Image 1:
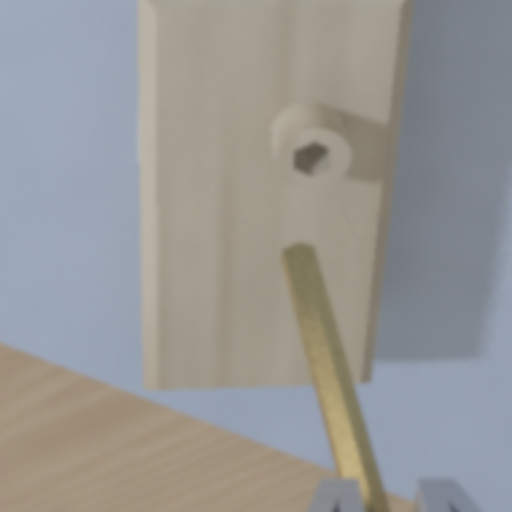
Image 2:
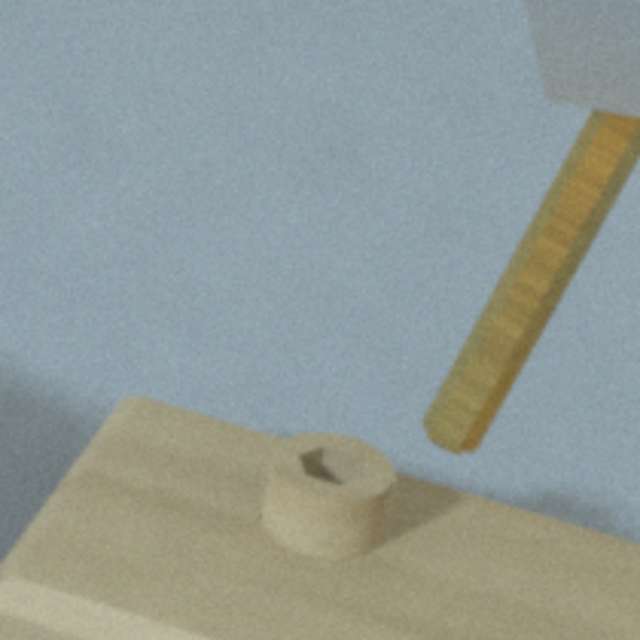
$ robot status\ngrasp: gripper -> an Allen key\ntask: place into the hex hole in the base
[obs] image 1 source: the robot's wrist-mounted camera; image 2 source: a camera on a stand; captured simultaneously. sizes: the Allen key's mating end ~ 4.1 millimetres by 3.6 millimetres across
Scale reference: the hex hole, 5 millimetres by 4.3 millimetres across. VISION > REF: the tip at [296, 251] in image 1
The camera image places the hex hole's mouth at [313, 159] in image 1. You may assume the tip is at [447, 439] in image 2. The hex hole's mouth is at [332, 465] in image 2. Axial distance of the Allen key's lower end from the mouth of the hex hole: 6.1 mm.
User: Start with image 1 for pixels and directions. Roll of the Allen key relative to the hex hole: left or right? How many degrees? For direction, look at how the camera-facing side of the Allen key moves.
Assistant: 0 degrees
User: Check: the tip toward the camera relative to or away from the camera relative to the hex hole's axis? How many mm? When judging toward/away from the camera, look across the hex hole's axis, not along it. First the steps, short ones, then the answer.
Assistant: Image 1: tip at [296, 251], hex hole at [313, 159]
Image 2: tip at [447, 439], hex hole at [332, 465]
Let g be the gap along the axis, d the offset away from image 1's camera, and s the offset to the right in image 1
s ≈ -3.8 mm
In image 1 it looks 9.3 mm out along the axis: 0.63 g + 0.78 d + 0.02 s = 9.3
In image 2 it looks 3.1 mm out along the axis: 0.85 g + 0.53 s = 3.1
Solving: g = 6.0 mm, d = 7.2 mm
So: away, 7.2 mm
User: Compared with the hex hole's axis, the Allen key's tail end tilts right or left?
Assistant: right
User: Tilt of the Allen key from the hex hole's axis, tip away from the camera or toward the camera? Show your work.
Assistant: If it were straight, the Allen key would be seen about 43° from end-on
It's seen about 59° from end-on
Its tail end leans 59 - 43 = 16° away from the camera, so its tip points toward the camera
So: toward
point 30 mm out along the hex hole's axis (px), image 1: [359, 367]
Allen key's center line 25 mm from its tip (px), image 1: [358, 473]
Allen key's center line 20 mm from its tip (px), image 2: [580, 198]
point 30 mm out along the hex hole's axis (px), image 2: [398, 85]
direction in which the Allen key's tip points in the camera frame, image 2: [-0.33, 0.82, 0.47]
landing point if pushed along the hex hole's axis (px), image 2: [433, 513]
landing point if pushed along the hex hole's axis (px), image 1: [290, 214]
